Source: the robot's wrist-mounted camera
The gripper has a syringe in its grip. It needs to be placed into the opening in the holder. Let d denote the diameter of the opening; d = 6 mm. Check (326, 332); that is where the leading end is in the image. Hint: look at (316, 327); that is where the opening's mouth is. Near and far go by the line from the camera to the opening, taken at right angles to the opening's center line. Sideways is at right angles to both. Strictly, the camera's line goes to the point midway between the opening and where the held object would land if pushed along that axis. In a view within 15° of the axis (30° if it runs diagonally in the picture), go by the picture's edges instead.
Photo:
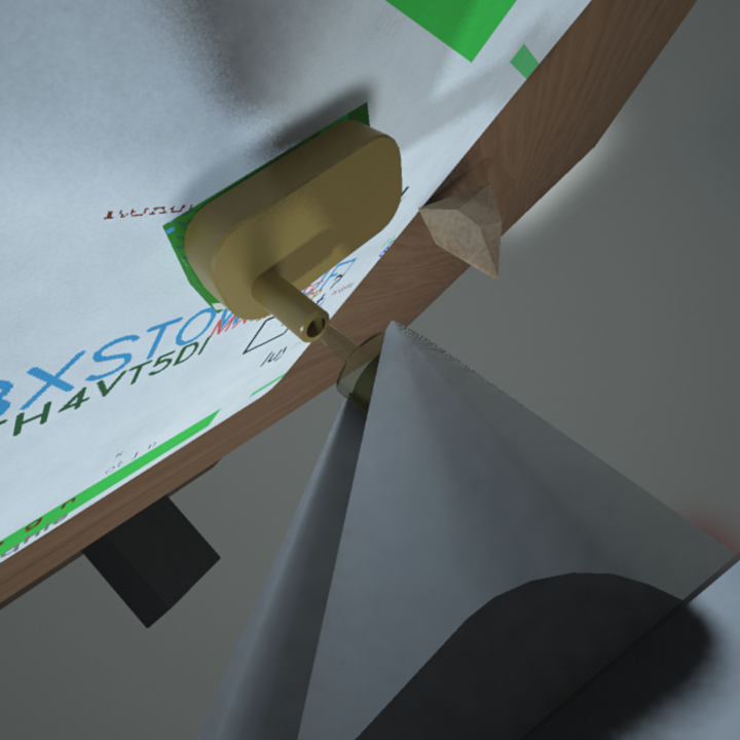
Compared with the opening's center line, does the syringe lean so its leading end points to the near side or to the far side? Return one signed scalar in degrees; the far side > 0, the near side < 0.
-6

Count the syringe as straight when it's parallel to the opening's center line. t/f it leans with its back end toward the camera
false

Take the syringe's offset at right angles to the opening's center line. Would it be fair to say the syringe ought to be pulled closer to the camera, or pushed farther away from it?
pulled
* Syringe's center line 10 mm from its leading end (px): (354, 356)
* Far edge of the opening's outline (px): (321, 331)
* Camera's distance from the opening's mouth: 10.9 cm
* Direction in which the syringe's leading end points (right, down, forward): [-0.73, -0.59, 0.35]
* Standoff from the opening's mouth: 2.5 mm
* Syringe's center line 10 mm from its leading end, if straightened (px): (353, 355)
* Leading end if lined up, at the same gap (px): (322, 332)
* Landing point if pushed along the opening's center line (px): (319, 327)
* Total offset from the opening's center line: 1.5 mm
